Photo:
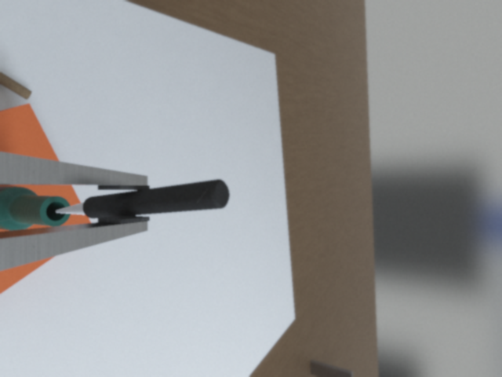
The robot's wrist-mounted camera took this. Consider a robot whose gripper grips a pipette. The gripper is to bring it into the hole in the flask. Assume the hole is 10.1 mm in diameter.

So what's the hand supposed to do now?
Tilt the pipette's back end 5 degrees toward the bottom of the picture, pivoting on its tip. Then slide it straight in.

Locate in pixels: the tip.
(57, 211)

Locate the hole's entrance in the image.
(56, 211)

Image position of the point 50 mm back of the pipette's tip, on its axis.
(118, 204)

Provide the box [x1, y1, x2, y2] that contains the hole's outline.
[46, 201, 65, 220]

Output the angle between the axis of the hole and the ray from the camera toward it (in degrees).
28 degrees

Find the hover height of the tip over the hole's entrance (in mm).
2 mm

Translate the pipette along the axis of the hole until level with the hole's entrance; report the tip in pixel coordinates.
(54, 211)
